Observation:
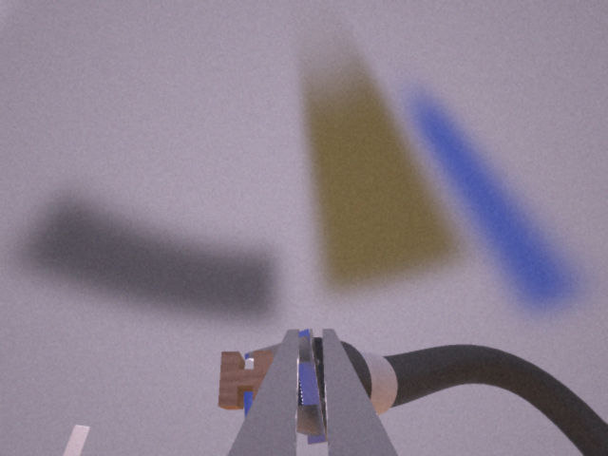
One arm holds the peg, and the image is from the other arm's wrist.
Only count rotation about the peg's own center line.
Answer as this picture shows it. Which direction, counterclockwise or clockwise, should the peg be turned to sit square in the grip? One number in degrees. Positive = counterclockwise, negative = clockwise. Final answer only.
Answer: 6

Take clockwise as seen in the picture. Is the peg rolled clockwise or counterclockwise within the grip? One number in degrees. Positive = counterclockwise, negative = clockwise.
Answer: -6
